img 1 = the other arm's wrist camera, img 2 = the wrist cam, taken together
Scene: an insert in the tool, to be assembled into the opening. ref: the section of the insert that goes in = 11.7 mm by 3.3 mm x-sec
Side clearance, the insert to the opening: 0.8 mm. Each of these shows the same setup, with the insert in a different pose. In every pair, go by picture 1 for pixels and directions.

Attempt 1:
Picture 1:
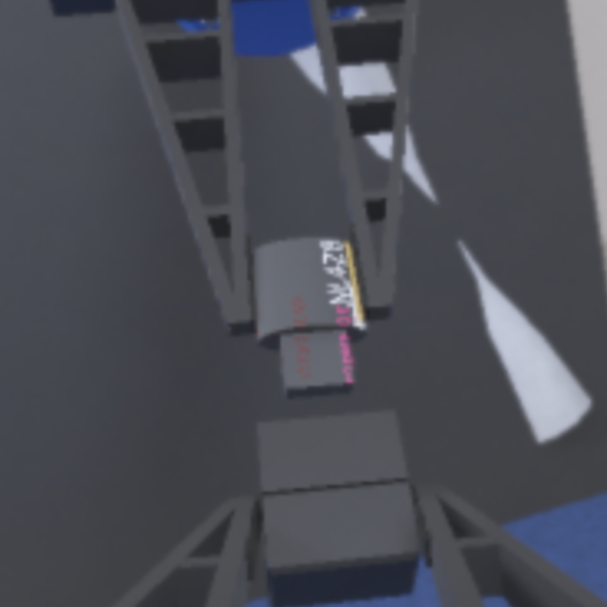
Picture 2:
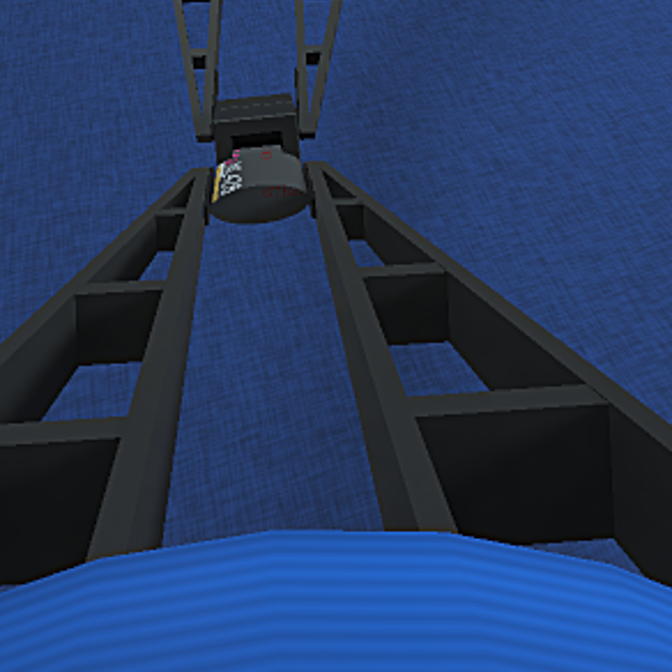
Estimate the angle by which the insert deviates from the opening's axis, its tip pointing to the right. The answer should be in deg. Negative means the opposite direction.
0.1

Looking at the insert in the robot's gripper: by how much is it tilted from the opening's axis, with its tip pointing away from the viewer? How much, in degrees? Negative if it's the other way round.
0.0

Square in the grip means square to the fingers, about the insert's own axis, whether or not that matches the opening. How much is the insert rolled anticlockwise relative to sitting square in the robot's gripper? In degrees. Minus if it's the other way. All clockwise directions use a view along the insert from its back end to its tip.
3.0

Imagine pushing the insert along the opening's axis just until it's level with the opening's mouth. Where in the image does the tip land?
(325, 437)

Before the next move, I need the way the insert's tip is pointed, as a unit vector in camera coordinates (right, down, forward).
[0.13, 0.68, -0.73]

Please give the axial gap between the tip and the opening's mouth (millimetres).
8.8 mm

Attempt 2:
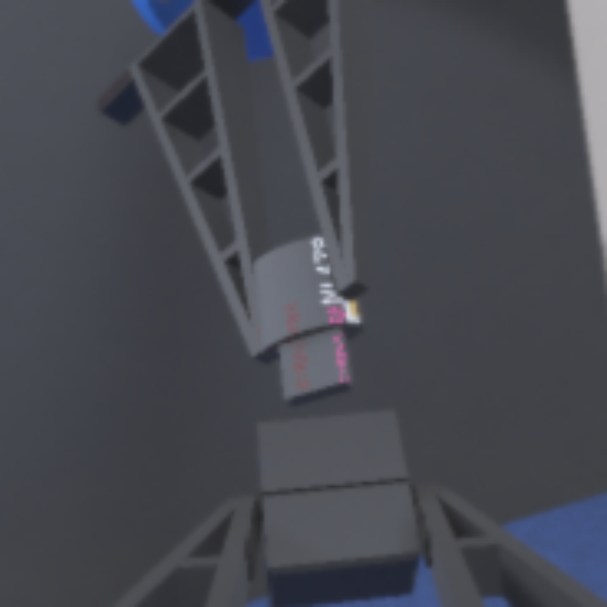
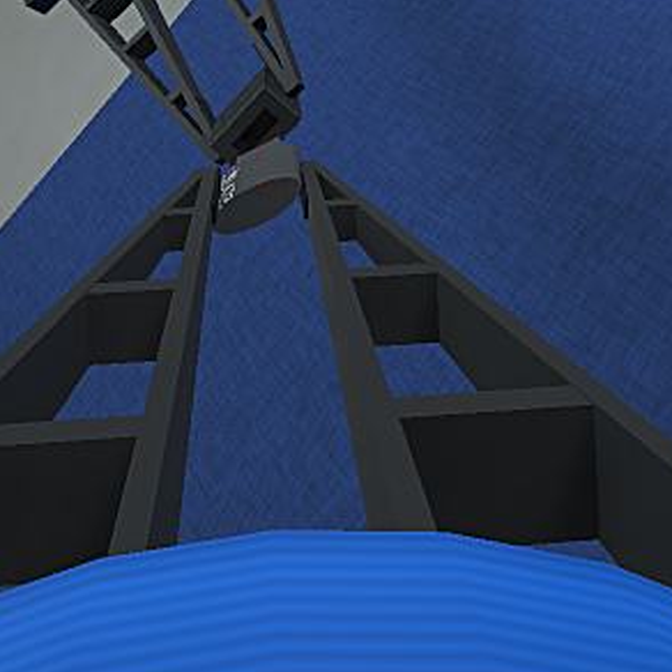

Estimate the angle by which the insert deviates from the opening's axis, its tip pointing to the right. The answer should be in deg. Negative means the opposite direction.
0.4

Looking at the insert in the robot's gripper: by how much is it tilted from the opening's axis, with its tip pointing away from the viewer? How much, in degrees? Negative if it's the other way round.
1.7

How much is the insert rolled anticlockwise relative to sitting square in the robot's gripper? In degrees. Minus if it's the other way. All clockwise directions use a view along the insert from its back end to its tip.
25.3

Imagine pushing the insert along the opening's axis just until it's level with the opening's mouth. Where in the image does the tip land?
(325, 445)

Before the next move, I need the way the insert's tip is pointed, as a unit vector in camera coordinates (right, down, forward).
[0.13, 0.70, -0.71]

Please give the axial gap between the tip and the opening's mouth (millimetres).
9.8 mm

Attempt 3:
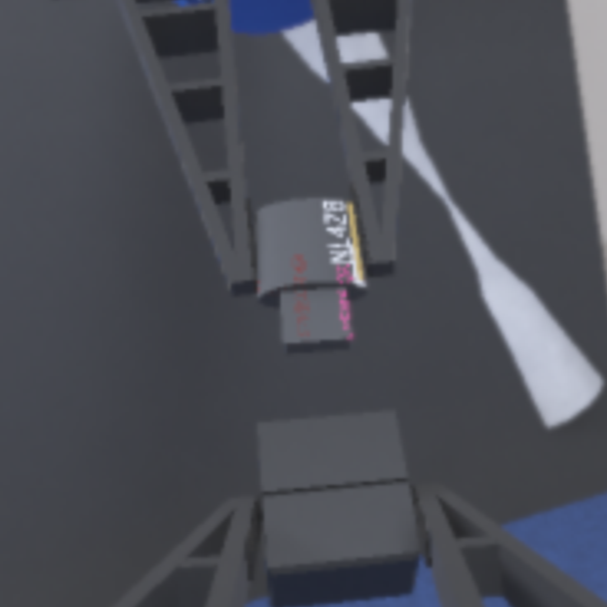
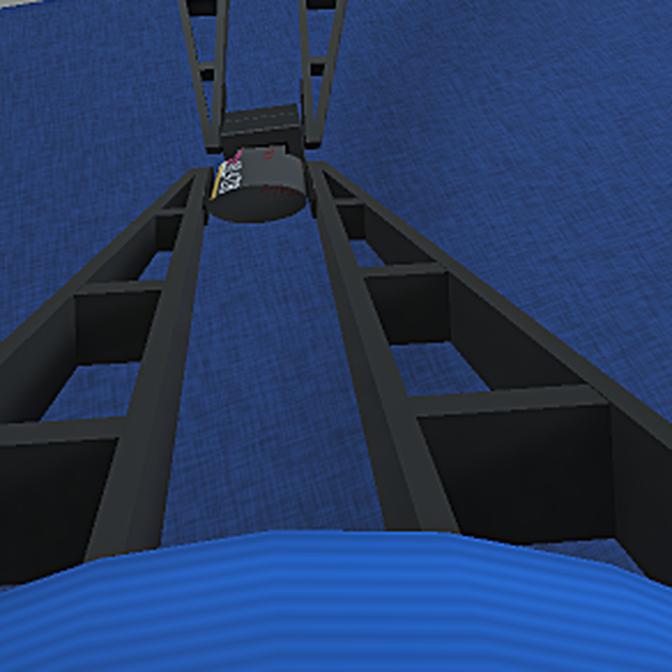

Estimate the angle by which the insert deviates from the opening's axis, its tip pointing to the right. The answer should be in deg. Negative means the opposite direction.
-1.6

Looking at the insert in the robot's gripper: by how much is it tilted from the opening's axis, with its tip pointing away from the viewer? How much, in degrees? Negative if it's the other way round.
0.2

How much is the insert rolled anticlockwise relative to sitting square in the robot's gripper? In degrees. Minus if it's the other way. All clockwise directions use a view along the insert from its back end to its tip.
2.3

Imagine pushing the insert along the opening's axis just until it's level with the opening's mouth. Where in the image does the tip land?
(327, 421)

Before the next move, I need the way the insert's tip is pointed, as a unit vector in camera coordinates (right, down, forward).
[0.10, 0.68, -0.72]

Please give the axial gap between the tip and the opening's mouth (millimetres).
14.5 mm

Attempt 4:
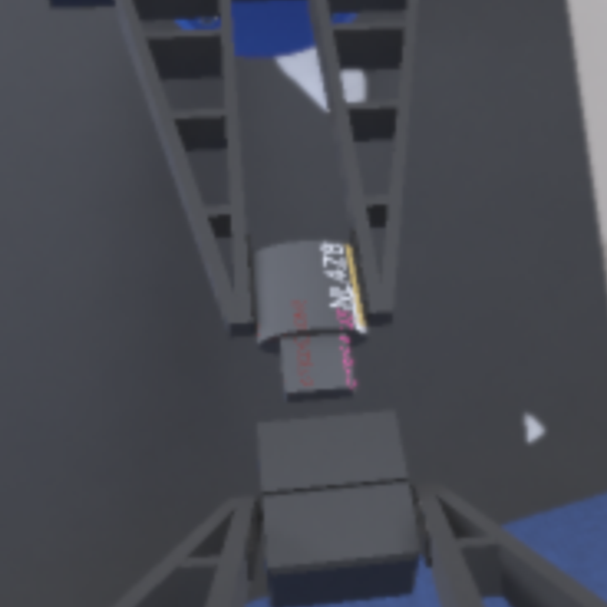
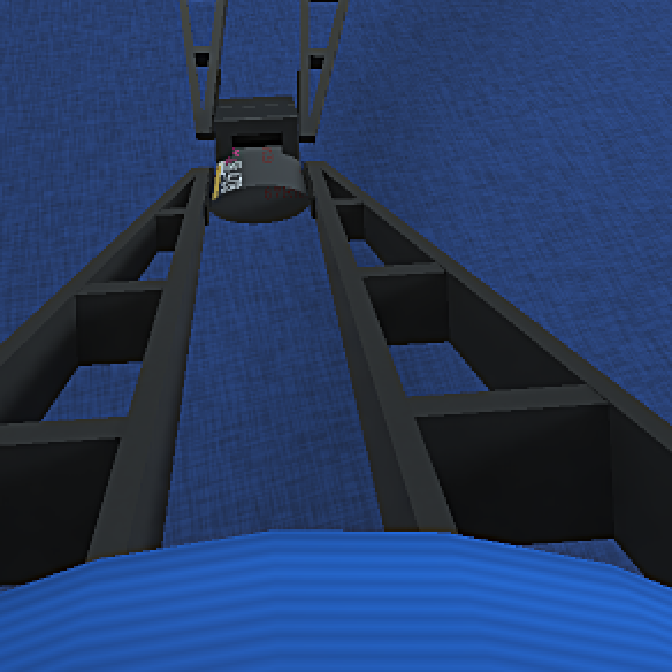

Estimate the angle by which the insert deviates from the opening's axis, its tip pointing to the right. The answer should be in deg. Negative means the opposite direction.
0.0

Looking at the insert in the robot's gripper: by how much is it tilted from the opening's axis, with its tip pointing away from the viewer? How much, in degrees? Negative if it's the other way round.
0.0

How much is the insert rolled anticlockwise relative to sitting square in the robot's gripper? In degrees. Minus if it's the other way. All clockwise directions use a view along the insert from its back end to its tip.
0.0

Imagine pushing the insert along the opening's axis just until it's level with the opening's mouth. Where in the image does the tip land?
(325, 437)

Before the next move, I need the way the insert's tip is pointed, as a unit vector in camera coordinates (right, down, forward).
[0.12, 0.68, -0.73]

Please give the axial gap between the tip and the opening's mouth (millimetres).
8.0 mm

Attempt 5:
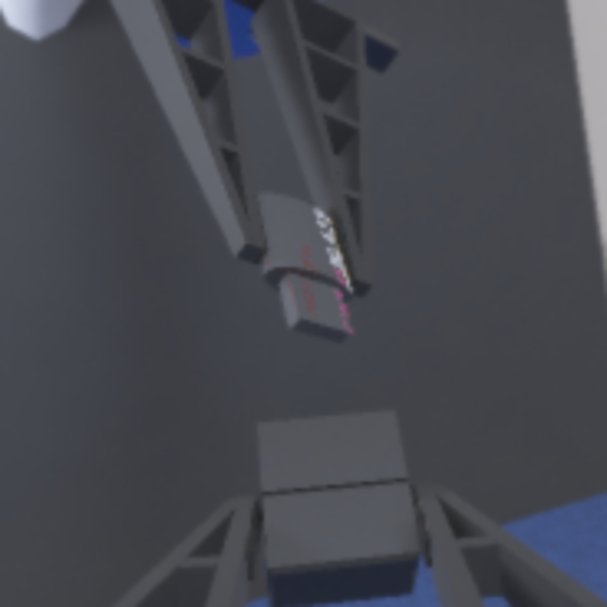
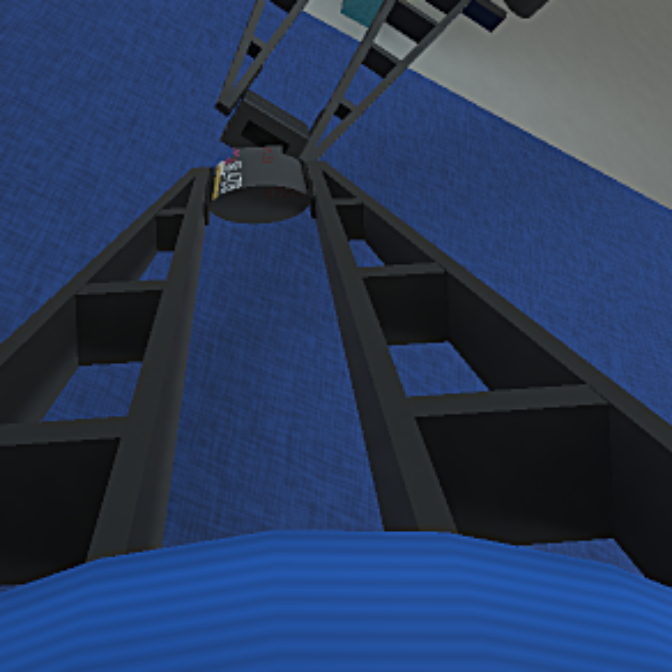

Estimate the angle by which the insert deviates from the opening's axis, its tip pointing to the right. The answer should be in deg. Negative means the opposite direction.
5.3

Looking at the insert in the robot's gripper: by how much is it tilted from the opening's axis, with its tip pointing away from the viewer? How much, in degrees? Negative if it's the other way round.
-2.6

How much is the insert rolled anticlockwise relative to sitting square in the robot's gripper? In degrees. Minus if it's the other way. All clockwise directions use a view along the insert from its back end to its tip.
0.0

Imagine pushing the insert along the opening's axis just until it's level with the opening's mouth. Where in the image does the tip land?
(335, 435)

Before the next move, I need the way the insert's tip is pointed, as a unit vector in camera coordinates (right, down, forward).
[0.21, 0.63, -0.75]

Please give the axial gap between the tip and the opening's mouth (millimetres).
21.1 mm
